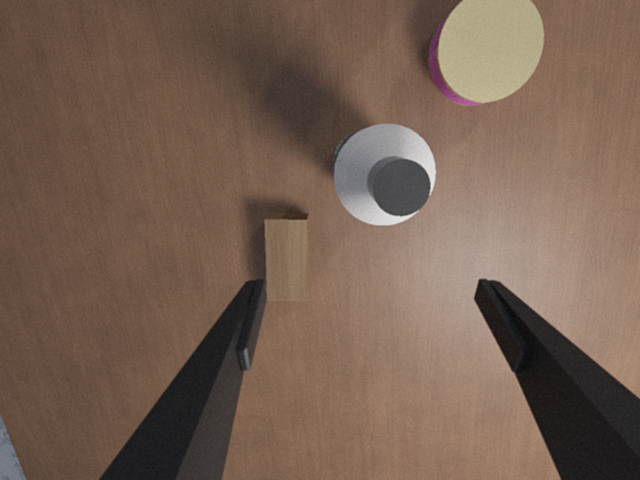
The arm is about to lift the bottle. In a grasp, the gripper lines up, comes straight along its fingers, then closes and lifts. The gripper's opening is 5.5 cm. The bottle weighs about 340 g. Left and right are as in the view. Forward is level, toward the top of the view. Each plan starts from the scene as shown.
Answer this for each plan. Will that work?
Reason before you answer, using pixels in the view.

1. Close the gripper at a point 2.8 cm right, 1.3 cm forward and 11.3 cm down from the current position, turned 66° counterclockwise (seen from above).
Open fingertips: (377, 228) and (422, 138)
Their height above the table: 16.1 cm
Way in: clear.
The fingers overlap it by 3.0 cm from their tips.
Width at the pads: 2.7 cm
Once gripped, the pads press on it about 5° from head-on.
Weight: about 340 g
Center of mass: (374, 169)
The pads can hold that.
Answer: Yes

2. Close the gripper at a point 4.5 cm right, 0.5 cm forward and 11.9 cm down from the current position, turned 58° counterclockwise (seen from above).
Open fingertips: (398, 237) and (453, 156)
Their height above the table: 15.4 cm
Way in: clear.
Between the pads: nothing. They close 0.4 cm short of it.
Answer: No

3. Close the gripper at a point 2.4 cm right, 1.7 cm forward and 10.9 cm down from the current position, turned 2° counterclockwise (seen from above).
Open fingertips: (344, 182) and (445, 177)
Their height above the table: 16.5 cm
Way in: clear.
The fingers overlap it by 2.6 cm from their tips.
Width at the pads: 2.7 cm
Once gripped, the pads press on it head-on.
Weight: about 340 g
Center of mass: (374, 169)
The pads can hold that.
Answer: Yes

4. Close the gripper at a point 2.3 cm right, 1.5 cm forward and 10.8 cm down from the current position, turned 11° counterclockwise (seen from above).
Open fingertips: (341, 192) and (441, 172)
Their height above the table: 16.5 cm
Way in: clear.
The fingers overlap it by 2.5 cm from their tips.
Width at the pads: 2.7 cm
Once gripped, the pads press on it head-on.
Weight: about 340 g
Center of mass: (374, 169)
The pads can hold that.
Answer: Yes

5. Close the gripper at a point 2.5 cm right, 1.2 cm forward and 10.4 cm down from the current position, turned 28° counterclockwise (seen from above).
Open fingertips: (350, 213) and (443, 164)
Their height above the table: 17.0 cm
Way in: clear.
The fingers overlap it by 2.1 cm from their tips.
Width at the pads: 2.7 cm
Once gripped, the pads press on it head-on.
Weight: about 340 g
Center of mass: (374, 169)
The pads can hold that.
Answer: Yes

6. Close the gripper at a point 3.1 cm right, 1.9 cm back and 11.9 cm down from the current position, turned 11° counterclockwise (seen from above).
Open fingertips: (354, 245) and (445, 228)
Their height above the table: 15.5 cm
Way in: clear.
Between the pads: nothing. They close 1.7 cm short of it.
Answer: No
